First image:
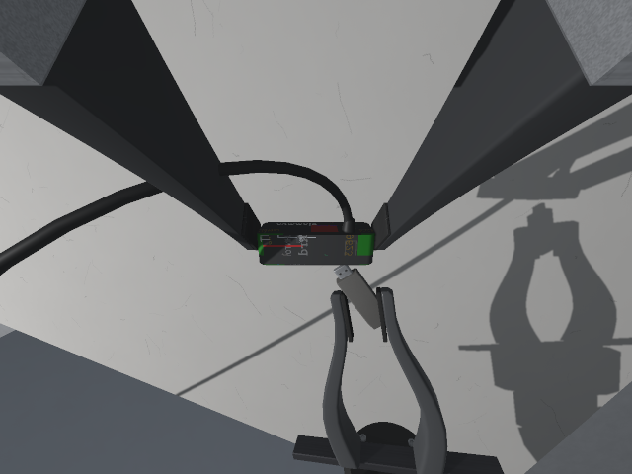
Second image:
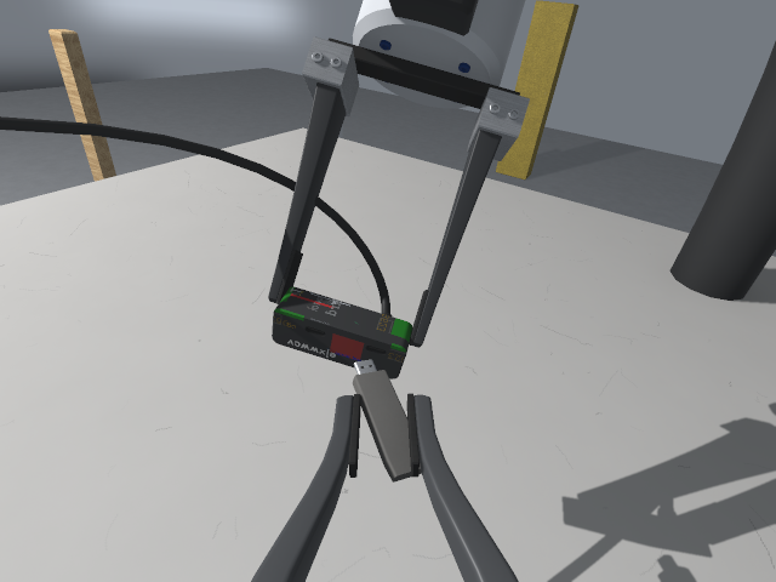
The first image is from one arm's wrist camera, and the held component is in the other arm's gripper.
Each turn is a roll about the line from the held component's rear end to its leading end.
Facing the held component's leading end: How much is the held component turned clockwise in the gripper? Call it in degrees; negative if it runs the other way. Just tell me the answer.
-14

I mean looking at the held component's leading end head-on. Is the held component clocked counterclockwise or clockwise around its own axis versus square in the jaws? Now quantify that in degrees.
counterclockwise, 14°

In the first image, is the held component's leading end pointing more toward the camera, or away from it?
toward
